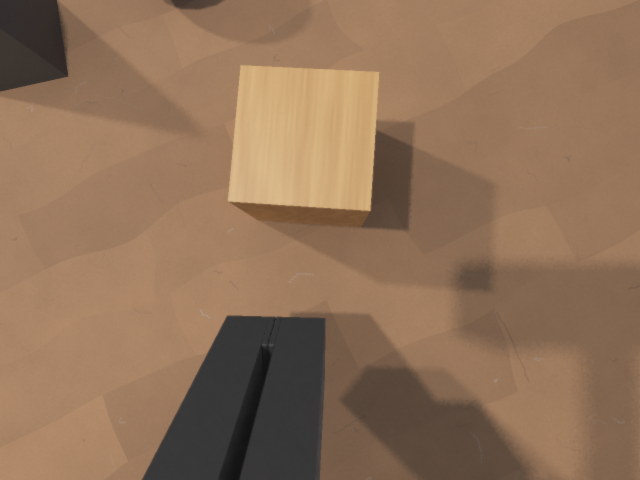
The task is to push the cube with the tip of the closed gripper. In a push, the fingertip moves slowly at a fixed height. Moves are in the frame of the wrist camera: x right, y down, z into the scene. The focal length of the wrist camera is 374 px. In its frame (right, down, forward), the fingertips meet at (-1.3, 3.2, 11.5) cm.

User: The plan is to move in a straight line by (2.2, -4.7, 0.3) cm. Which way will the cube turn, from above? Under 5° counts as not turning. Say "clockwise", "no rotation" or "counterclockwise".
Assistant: counterclockwise

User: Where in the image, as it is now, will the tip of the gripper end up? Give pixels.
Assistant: (349, 193)

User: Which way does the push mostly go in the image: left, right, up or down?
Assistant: up
